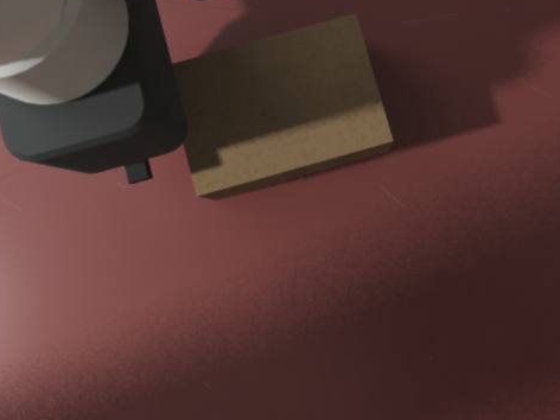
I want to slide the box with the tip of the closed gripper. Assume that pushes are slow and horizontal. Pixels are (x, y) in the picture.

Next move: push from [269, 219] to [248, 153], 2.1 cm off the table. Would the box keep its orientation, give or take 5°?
No.
